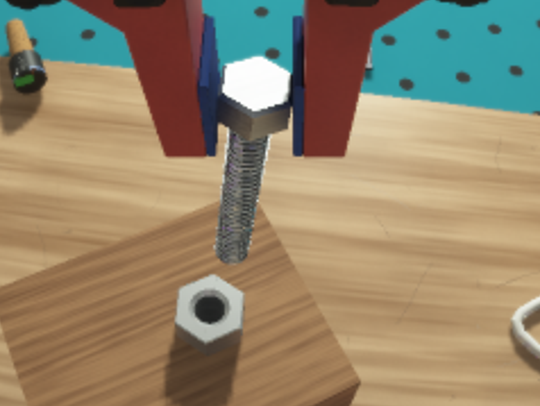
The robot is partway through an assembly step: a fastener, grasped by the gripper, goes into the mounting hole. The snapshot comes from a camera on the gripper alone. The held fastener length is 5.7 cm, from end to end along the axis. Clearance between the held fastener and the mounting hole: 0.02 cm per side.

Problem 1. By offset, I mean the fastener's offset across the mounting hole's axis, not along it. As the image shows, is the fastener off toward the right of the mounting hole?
Yes
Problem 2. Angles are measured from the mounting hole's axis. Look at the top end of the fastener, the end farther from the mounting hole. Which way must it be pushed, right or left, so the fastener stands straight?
Left
